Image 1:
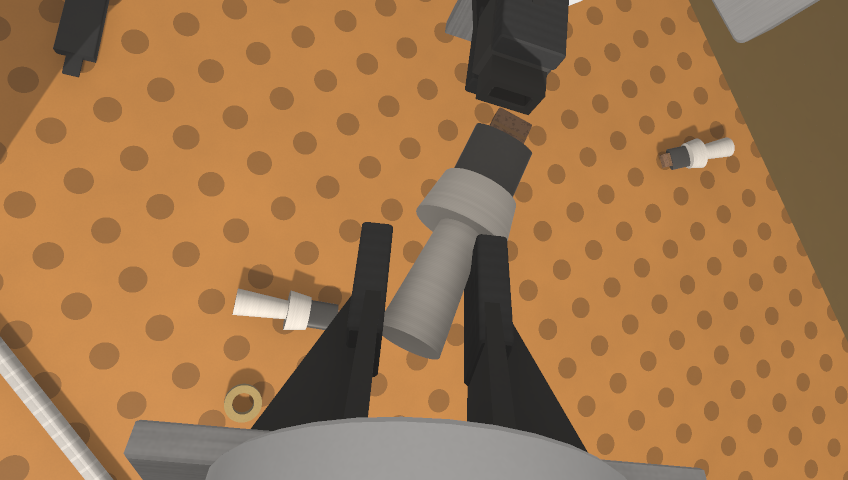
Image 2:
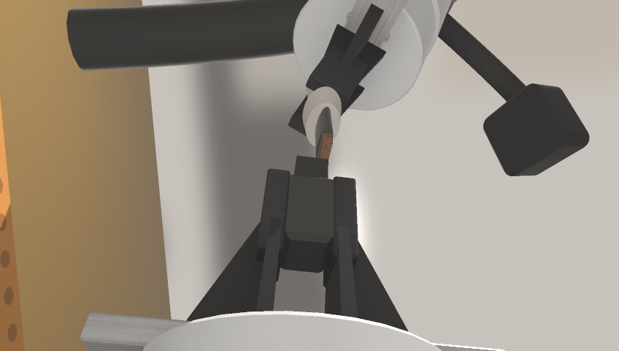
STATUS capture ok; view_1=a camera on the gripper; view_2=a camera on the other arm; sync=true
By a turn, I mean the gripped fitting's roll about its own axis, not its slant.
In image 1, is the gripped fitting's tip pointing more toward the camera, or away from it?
away

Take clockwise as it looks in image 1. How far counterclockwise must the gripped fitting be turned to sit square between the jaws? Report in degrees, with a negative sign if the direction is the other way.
9
